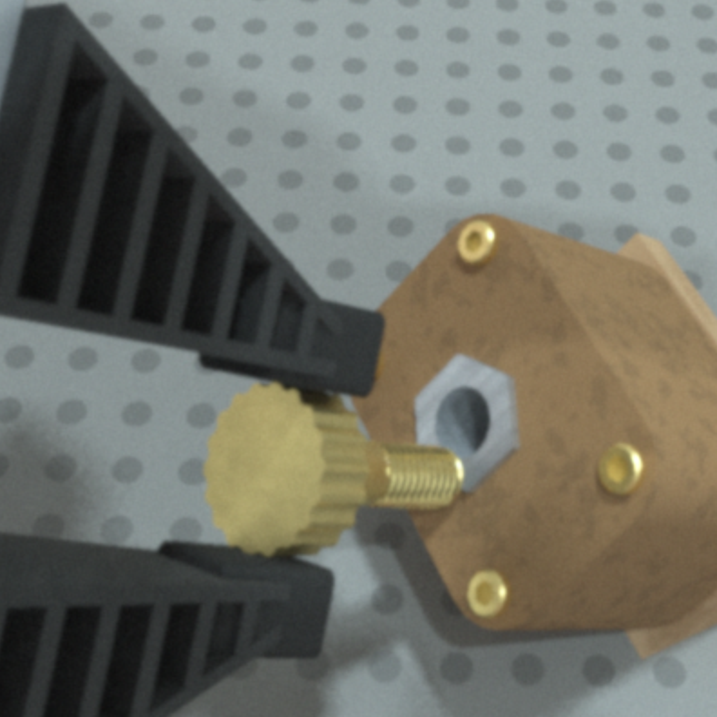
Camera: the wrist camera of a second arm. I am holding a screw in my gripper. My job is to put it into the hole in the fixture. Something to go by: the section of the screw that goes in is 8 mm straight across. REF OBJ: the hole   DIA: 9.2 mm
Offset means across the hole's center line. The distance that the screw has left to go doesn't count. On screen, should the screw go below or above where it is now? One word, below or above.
above
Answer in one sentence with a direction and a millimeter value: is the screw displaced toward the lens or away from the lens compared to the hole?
It is displaced 2.2 mm away from the lens.
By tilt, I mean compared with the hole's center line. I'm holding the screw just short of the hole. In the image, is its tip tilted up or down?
Up
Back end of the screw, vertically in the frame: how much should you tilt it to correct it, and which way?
2°, up
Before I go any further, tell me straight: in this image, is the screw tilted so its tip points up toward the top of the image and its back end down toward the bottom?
Yes
